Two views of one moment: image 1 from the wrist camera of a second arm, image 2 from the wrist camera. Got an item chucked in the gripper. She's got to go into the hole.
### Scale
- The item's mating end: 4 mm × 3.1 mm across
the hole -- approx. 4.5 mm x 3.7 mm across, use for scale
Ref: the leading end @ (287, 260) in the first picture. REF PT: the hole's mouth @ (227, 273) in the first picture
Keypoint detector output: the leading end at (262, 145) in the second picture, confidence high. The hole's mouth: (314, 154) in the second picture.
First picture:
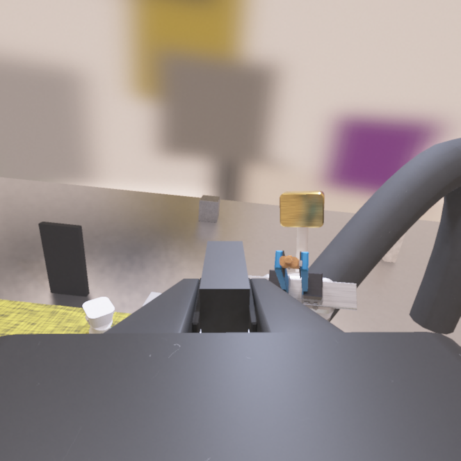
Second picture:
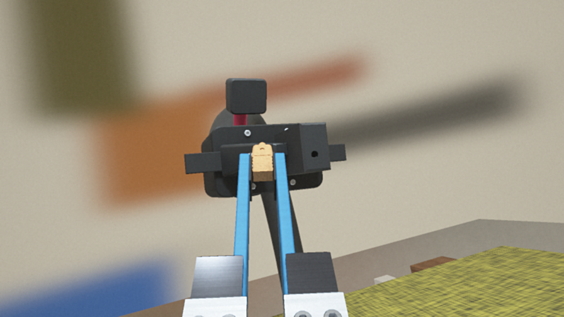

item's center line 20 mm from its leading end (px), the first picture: (290, 263)
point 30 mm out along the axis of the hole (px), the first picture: (227, 250)
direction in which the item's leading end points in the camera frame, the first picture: [-0.27, -0.18, -0.95]
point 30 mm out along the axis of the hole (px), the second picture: (341, 147)
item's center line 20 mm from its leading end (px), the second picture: (262, 161)
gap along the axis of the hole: 2 mm
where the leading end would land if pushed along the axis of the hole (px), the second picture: (261, 146)
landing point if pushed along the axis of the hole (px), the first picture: (288, 262)

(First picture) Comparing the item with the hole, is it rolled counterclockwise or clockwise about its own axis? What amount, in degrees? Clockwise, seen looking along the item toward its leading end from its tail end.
Hard to tell from this view: probably between 3° clockwise and 32° counterclockwise. A closer look or another angle would help.

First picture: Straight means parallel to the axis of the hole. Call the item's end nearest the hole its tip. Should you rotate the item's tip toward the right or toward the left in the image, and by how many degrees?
Toward the right, 9°

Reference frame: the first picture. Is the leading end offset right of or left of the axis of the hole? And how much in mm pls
32 mm right

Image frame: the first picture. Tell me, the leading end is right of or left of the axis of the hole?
right

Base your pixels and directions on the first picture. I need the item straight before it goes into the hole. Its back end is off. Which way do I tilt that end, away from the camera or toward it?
Toward the camera.

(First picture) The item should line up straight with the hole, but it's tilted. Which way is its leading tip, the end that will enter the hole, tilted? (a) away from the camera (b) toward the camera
b

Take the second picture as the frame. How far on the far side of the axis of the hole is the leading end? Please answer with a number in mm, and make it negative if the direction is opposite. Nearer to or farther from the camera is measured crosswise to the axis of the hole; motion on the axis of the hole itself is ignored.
-29

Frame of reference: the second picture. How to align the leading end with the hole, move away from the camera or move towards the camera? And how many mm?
29 mm away
